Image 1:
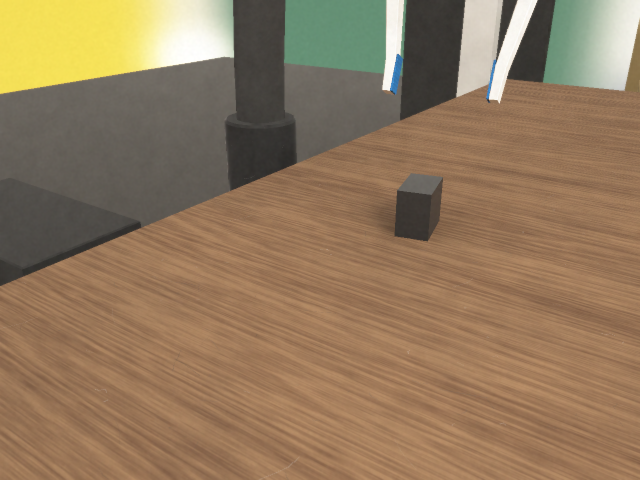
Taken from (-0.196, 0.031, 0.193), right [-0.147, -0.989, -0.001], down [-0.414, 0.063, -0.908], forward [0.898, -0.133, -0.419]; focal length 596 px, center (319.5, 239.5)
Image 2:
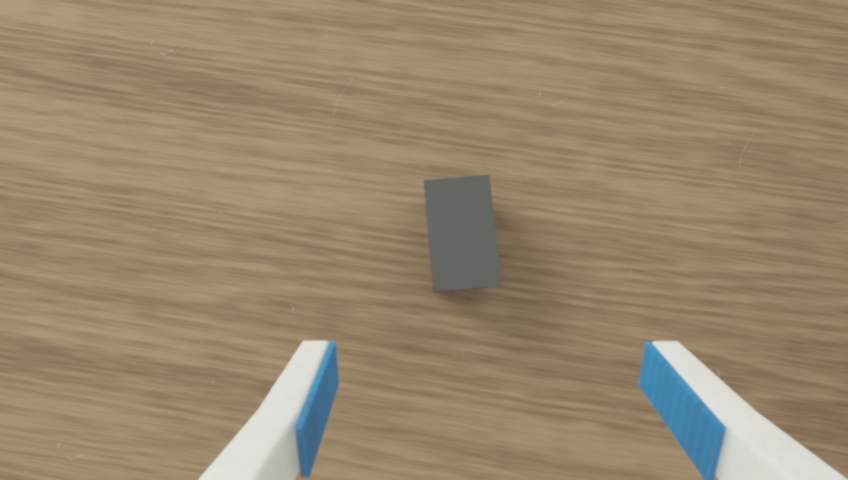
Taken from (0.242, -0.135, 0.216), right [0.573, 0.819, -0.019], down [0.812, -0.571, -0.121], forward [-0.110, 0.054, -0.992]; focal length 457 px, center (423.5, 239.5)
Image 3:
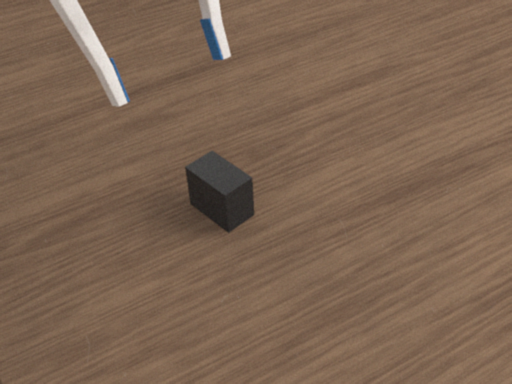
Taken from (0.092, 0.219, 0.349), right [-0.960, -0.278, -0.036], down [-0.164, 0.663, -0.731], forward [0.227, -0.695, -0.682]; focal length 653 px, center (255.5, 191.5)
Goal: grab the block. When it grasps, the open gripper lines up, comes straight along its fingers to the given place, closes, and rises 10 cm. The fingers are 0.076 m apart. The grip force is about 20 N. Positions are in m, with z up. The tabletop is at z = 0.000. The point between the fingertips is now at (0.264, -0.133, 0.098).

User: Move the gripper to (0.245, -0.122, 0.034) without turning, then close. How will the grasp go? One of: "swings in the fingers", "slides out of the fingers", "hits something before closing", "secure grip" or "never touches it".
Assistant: secure grip
